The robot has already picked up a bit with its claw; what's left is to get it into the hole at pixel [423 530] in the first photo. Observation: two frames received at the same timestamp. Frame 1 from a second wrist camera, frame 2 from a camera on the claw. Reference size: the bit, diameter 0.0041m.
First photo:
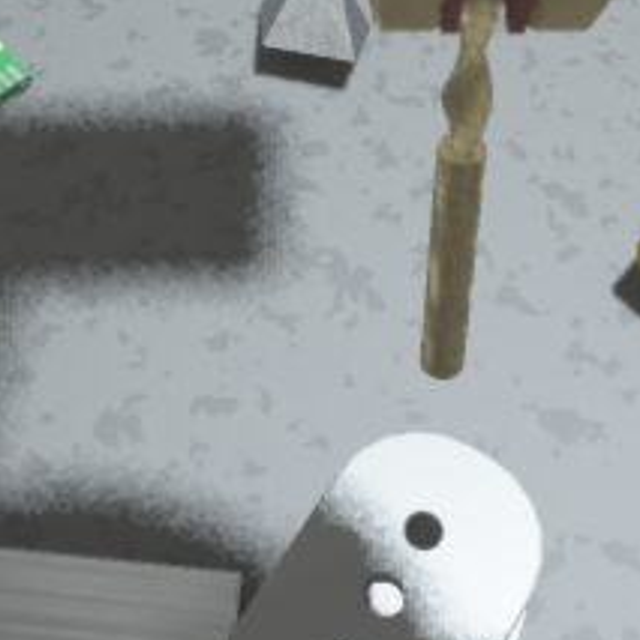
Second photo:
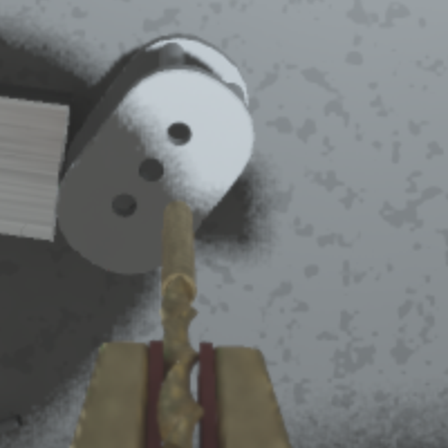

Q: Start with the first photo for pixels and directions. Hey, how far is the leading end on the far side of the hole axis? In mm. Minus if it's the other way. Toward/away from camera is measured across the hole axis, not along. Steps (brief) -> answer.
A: The first photo: leading end at (441, 365), hole at (423, 530)
The second photo: leading end at (177, 214), hole at (178, 134)
Let g be the gap along the axis, d the offset away from the first photo's camera, and s the offset to the right in the first photo
s ≈ -1.1 mm
In the first photo it looks 14.9 mm out along the axis: 0.38 g + 0.92 d + 0.01 s = 14.9
In the second photo it looks 11.0 mm out along the axis: 0.43 g - 0.87 d + 0.24 s = 11.0
Solving: g = 32.1 mm, d = 2.9 mm
Answer: 2.9
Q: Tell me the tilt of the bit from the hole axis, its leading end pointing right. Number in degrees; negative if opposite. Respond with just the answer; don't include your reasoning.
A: 3
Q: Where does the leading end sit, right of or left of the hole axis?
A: left
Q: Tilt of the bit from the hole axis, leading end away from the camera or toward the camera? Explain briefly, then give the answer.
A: If it were straight, the bit would be seen about 29° from end-on
It's seen about 41° from end-on
Its back end leans 41 - 29 = 12° away from the camera, so its leading end points toward the camera
Answer: toward
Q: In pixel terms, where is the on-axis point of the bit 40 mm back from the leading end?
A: (473, 22)
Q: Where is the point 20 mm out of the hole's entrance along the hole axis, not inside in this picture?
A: (438, 451)
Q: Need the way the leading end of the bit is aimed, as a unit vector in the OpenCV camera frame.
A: [0.01, 0.81, 0.59]
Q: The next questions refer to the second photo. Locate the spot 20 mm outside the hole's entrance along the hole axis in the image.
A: (179, 191)
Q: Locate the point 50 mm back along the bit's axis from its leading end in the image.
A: (180, 390)
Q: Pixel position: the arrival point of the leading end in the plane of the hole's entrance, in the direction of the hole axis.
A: (177, 118)
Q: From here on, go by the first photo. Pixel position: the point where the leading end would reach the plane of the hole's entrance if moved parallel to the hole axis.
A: (417, 503)
